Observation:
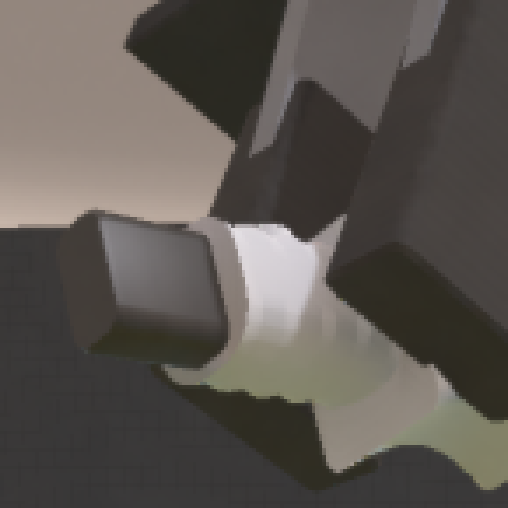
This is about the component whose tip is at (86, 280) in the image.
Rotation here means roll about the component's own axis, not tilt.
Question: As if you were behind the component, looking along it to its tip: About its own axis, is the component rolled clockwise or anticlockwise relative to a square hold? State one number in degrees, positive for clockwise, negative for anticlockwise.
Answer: +10

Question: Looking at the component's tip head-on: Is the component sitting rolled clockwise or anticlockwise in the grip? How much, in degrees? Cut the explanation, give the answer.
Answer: Anticlockwise, 10°
